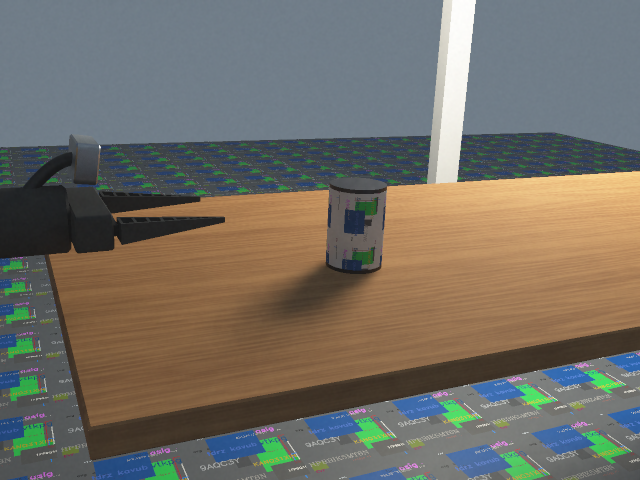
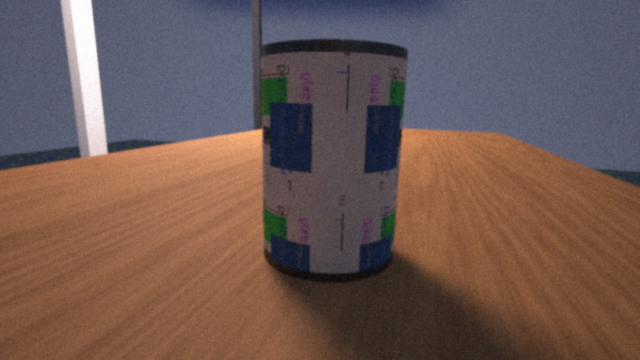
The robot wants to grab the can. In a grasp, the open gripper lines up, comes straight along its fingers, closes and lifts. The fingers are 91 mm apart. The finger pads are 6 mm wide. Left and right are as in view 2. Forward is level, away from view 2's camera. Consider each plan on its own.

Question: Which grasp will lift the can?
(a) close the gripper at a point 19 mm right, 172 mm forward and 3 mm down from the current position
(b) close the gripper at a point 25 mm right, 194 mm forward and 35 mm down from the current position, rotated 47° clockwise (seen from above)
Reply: (b)

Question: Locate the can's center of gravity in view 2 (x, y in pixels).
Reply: (330, 157)

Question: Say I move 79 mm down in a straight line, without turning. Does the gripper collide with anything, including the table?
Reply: Yes.

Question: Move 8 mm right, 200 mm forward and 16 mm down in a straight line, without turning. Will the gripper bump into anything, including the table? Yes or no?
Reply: Yes
